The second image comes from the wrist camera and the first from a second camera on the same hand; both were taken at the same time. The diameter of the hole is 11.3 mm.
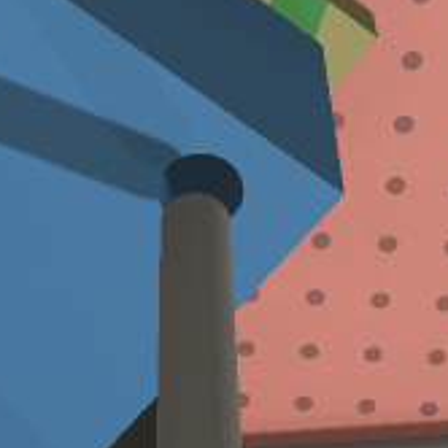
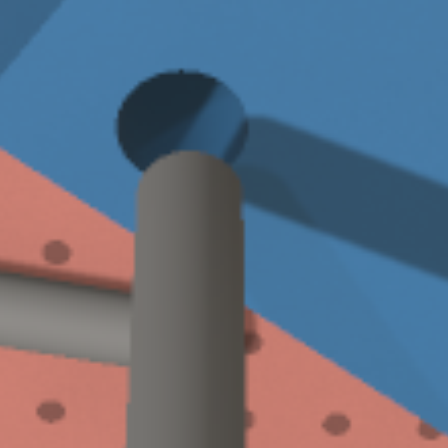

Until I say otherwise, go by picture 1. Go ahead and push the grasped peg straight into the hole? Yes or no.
Yes. It's lined up and straight, so slide it straight in.
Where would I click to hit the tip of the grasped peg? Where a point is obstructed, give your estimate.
(195, 223)
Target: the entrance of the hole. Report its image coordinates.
(200, 191)
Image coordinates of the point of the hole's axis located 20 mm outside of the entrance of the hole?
(200, 271)
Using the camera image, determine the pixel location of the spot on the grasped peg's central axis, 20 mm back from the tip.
(196, 309)
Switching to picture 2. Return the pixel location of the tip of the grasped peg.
(189, 196)
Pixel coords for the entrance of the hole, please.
(182, 127)
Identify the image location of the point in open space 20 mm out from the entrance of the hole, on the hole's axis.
(182, 257)
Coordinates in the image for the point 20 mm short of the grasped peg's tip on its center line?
(187, 336)
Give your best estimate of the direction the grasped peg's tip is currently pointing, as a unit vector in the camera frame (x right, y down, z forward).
[0.01, -0.58, 0.82]
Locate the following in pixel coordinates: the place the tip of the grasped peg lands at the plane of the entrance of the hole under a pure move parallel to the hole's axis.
(189, 135)
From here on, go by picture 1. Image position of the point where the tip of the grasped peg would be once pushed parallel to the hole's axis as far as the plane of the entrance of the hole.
(195, 186)
